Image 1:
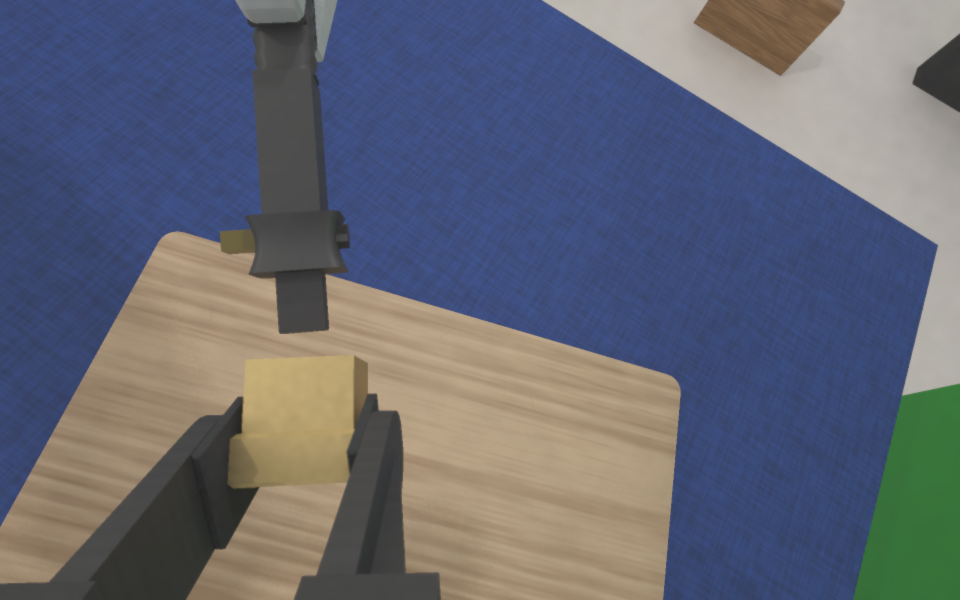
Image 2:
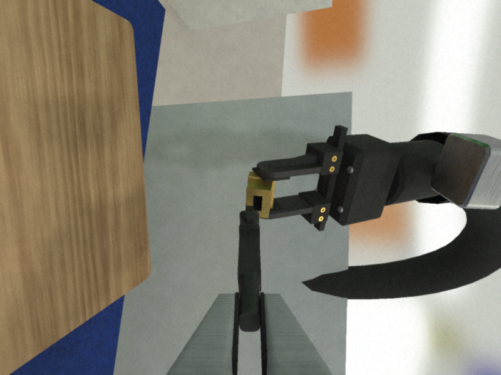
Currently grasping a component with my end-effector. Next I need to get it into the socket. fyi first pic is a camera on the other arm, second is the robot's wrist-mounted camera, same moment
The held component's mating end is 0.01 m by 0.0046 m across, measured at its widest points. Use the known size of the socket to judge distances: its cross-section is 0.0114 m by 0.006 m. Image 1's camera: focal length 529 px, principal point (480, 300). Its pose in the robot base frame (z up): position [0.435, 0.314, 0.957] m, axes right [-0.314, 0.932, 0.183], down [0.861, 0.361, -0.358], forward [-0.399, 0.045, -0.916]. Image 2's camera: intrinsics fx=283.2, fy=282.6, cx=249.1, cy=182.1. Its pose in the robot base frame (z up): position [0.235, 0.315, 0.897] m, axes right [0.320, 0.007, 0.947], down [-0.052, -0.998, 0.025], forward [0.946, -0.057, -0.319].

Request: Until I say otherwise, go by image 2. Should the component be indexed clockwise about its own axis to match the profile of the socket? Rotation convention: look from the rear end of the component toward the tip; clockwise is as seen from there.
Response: Yes
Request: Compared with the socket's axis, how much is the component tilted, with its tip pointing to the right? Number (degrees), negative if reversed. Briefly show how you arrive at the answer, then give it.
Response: Tip at (249, 211)
50 mm back along its center line: (249, 270)
If it were straight, that would be at (233, 265)
The difference has a component of 17.3 px to the right
At about 2.05 px/mm, that's 17.3 / 2.05 = 8.4 mm
Its rear end leans asin(8.4 / 50) = 10° that way, so its tip points to the left
Final answer: -10
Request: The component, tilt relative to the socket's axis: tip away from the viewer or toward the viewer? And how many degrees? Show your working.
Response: Tip at (249, 211)
50 mm back along its center line: (249, 270)
If it were straight, that would be at (233, 265)
The difference has a component of 1.0 px away from the viewer
At about 1.53 px/mm, that's 1.0 / 1.53 = 0.7 mm
Its rear end leans asin(0.7 / 50) = 1° that way, so its tip points toward the viewer
Final answer: Toward, 1°
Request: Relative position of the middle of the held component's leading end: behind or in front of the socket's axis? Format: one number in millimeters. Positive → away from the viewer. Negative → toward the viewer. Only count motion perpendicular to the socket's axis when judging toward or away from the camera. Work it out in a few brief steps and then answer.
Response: Image 2: tip at (249, 211), socket at (257, 203)
Image 1: tip at (304, 332), socket at (311, 361)
Let g be the gap along the axis, d the offset away from image 2's camera, and s the offset to the right in image 2
s ≈ -3.4 mm
In image 2 it looks 6.5 mm out along the axis: 0.52 g + 0.86 d + 0.02 s = 6.5
In image 1 it looks 6.5 mm out along the axis: 0.99 g - 0.05 d + 0.1 s = 6.5
Solving: g = 7.1 mm, d = 3.4 mm
Final answer: 3.4
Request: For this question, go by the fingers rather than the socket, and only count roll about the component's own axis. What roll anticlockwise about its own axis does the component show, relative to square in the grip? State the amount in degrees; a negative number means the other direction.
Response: 1
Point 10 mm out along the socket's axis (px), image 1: (312, 315)
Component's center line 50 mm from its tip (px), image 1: (289, 112)
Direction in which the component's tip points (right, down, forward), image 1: [0.09, 0.99, -0.05]
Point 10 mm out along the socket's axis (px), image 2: (255, 211)
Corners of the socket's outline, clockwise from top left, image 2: (253, 195), (262, 196), (261, 211), (252, 210)
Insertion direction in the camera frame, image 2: [0.16, -0.43, 0.89]
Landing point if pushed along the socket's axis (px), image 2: (251, 206)
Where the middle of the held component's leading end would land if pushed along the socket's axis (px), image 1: (303, 363)
